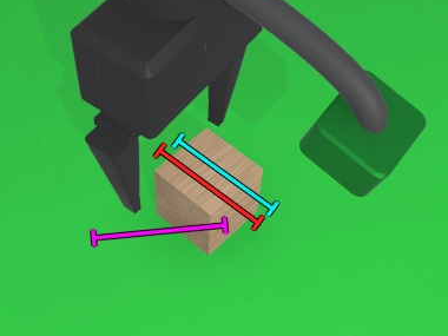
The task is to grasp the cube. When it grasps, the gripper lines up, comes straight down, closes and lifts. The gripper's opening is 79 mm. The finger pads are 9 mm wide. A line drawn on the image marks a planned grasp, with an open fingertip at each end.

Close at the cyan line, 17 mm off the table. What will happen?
It's held firmly, and lifts cleanly.
